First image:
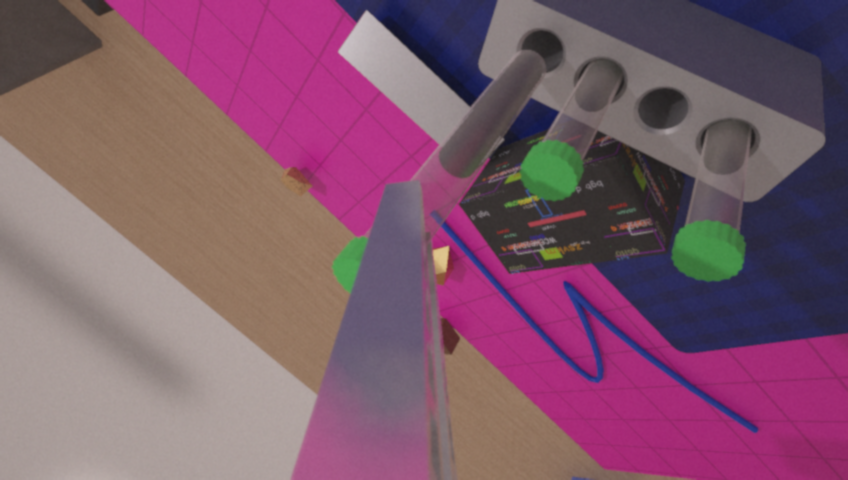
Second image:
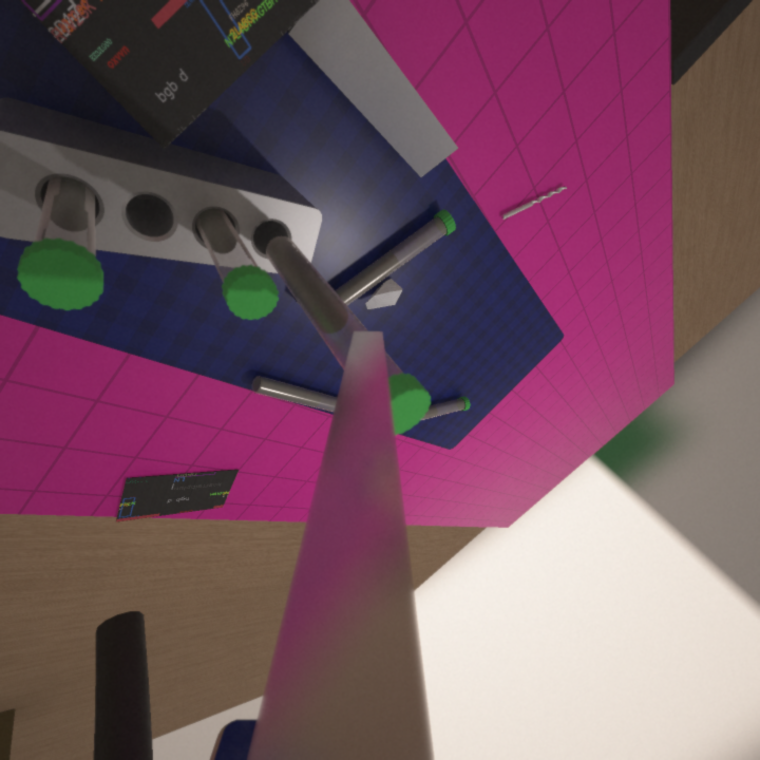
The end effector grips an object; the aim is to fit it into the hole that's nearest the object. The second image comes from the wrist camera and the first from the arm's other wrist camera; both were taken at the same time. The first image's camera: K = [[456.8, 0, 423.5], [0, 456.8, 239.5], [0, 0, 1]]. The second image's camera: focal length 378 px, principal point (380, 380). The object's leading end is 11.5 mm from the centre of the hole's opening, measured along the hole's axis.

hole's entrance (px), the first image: (540, 53)
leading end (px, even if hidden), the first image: (528, 67)
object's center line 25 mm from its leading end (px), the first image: (501, 102)
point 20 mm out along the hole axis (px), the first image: (521, 79)
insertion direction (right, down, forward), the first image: [0.48, -0.66, 0.58]
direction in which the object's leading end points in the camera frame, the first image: [0.48, -0.67, 0.57]
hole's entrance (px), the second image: (271, 239)
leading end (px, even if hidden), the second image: (280, 250)
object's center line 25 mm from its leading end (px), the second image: (300, 276)
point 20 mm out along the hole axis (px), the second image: (285, 258)
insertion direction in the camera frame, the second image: [-0.47, -0.62, 0.62]
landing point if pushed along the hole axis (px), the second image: (272, 240)
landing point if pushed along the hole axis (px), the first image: (539, 53)
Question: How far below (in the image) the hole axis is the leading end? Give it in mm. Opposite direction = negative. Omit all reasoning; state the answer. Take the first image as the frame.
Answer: -0.2
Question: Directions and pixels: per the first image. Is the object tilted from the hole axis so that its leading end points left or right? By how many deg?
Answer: left, 0.1°
